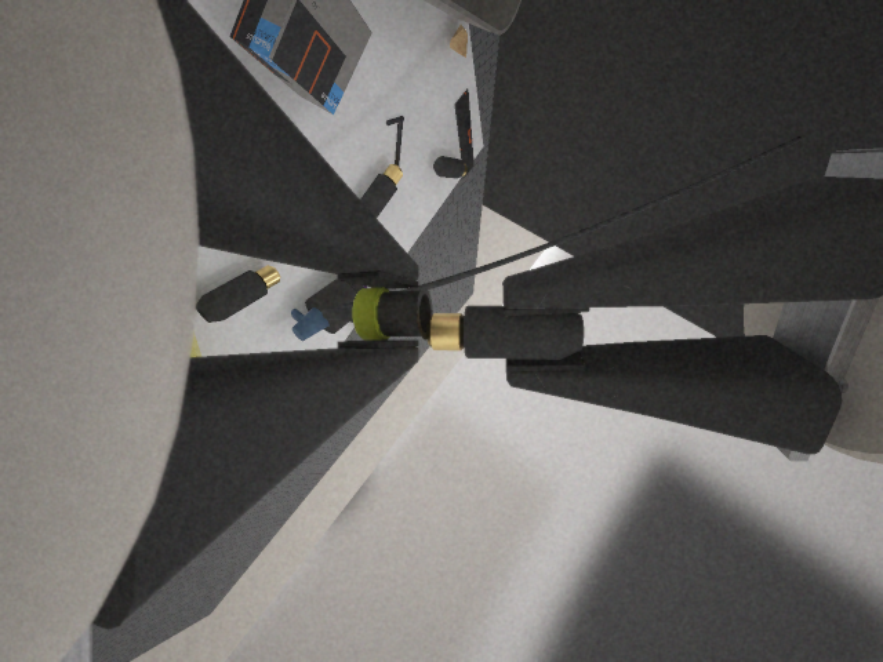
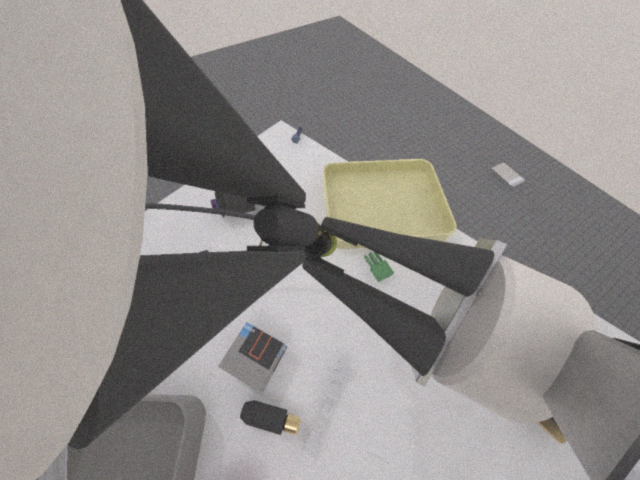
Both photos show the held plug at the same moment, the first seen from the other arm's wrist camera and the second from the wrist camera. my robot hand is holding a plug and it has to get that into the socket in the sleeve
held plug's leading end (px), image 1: (429, 331)
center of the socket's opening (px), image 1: (425, 313)
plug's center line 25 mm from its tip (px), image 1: (497, 332)
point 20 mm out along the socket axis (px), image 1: (480, 312)
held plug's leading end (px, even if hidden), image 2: (312, 231)
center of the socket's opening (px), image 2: (312, 243)
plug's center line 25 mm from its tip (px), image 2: (294, 227)
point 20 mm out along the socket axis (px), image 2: (300, 243)
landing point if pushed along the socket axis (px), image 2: (312, 231)
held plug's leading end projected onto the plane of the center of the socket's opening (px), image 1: (428, 331)
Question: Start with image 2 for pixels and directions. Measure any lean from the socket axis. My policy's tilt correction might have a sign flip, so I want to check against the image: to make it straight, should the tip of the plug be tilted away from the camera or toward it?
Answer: The tip should be tilted away from the camera.
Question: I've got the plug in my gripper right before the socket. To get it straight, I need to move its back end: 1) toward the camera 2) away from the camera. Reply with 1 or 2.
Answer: 1
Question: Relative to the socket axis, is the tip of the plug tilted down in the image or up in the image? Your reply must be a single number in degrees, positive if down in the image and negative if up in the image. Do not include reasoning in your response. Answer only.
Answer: 1
